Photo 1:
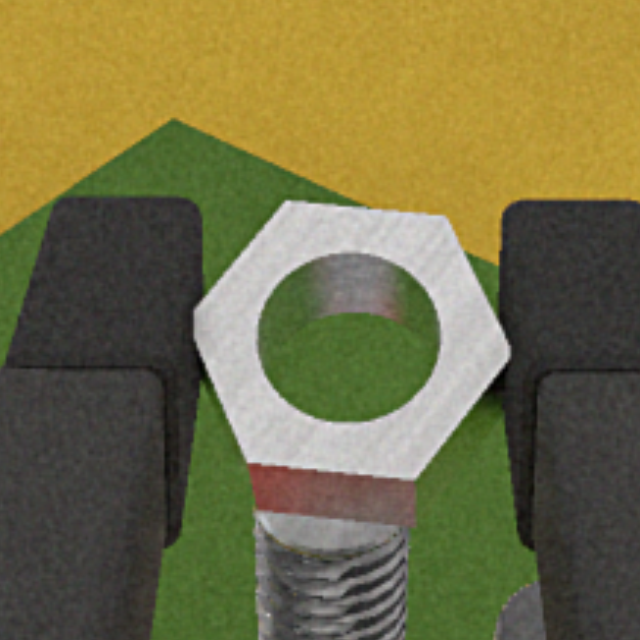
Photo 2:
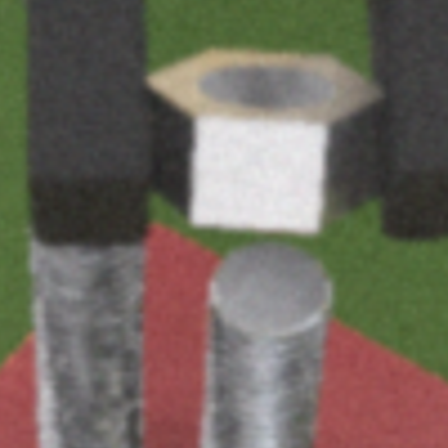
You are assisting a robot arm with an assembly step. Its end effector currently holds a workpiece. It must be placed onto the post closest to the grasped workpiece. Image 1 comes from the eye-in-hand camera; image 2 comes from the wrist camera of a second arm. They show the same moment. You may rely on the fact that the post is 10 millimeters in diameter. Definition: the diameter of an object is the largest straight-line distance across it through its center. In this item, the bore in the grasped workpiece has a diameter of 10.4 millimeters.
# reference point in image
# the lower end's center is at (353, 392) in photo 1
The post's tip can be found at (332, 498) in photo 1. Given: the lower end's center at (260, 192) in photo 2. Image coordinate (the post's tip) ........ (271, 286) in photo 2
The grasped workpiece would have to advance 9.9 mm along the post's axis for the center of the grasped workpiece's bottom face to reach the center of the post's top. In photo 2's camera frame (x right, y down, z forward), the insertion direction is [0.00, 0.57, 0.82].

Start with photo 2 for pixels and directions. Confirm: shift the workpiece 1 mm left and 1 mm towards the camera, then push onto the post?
No. That move goes the wrong way. Tilt the workpiece's rear end 28° towards the camera, pivoting on its lower end. Move the workpiece 1 mm right and 1 mm towards the camera. Then slide it straight on.
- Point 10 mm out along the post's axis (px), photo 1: (332, 375)
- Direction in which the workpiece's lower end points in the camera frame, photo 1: [0.03, 0.42, 0.91]
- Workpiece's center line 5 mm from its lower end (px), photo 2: (263, 130)
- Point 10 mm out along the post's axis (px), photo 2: (277, 205)
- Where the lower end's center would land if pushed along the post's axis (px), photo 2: (254, 273)
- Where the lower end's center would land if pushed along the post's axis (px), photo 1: (352, 514)
